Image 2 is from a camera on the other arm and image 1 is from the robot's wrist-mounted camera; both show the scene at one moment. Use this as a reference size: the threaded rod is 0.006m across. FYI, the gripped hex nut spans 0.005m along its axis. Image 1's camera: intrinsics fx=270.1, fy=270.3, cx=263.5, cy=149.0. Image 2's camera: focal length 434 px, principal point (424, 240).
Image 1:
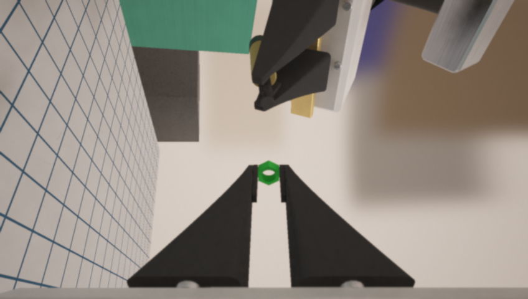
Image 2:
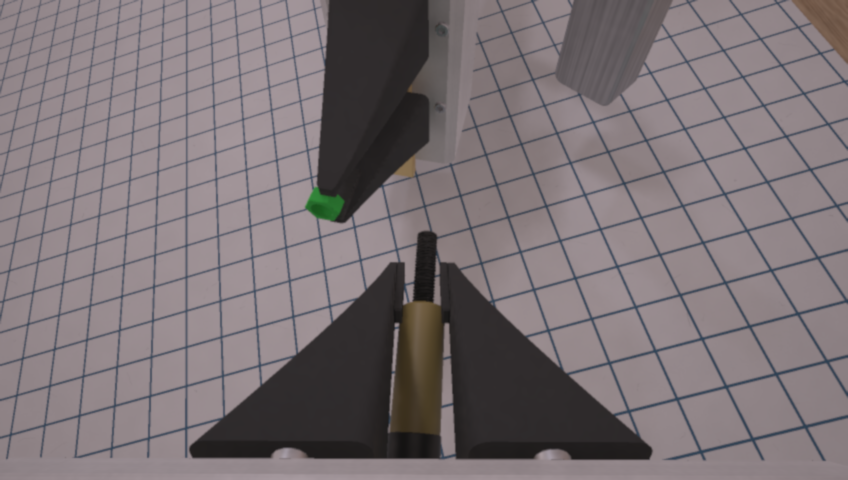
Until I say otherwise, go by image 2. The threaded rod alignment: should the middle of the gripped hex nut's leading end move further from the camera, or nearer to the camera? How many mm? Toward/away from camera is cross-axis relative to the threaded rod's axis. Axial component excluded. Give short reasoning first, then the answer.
Image 2: leading end at (321, 211), threaded rod at (427, 235)
Image 1: leading end at (268, 169), threaded rod at (267, 103)
Let g be the gap along the axis, d the offset away from image 2's camera, and s the offset to the right in image 2
s ≈ -31.6 mm
In image 2 it looks 5.1 mm out along the axis: 0.88 g - 0.47 d - 0.07 s = 5.1
In image 1 it looks -3.4 mm across the axis (right is positive): -1.0 d - 0.08 s = -3.4
Solving: g = 6.4 mm, d = 5.9 mm
Final answer: Nearer, 5.9 mm

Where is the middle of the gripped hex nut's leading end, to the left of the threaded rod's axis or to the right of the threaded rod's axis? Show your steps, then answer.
Leading end at (321, 211), threaded rod at (427, 235)
Gap along the axis ≈ 6.7 mm
Pushed straight on, it lands at (317, 230)
Its miss has a component of 109.5 px to the left
Scale that way ≈ 3.47 px/mm
Offset = 109.5 / 3.47 = 31.6 mm
Final answer: Left
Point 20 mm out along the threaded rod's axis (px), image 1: (271, 134)
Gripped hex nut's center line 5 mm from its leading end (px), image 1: (268, 176)
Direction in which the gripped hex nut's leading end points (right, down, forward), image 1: [0.01, -0.54, 0.84]
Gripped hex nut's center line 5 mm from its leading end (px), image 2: (327, 198)
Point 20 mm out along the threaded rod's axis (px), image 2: (430, 178)
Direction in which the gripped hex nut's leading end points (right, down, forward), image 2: [-0.23, 0.83, -0.51]
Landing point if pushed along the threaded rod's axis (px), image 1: (267, 159)
